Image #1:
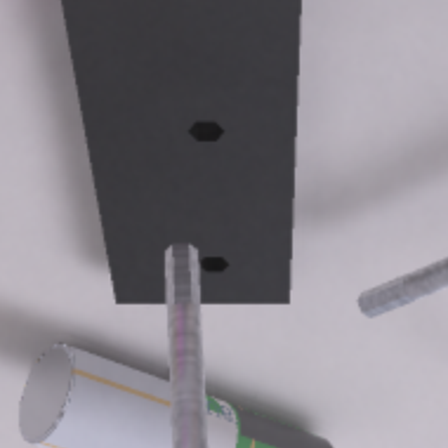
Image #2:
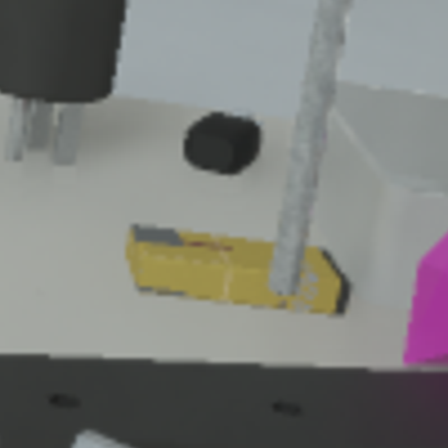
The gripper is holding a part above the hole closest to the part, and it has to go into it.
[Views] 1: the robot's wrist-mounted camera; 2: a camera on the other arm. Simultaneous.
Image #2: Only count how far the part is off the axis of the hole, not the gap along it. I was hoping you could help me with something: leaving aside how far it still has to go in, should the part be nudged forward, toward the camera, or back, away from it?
forward

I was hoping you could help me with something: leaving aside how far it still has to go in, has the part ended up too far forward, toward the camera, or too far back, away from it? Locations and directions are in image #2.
back

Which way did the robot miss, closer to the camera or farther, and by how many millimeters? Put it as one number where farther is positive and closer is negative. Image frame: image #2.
+1.5 mm

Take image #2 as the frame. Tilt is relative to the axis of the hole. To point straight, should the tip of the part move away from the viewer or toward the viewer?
toward

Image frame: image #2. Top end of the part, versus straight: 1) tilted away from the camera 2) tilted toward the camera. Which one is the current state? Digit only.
2

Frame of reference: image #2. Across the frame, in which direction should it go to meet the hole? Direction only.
right
